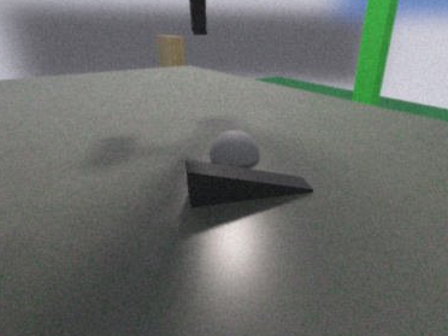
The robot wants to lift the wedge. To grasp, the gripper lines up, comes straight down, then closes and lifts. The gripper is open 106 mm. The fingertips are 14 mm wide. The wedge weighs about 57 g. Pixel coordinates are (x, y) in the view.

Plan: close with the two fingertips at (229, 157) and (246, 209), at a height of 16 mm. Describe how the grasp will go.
It's held firmly, and lifts cleanly.
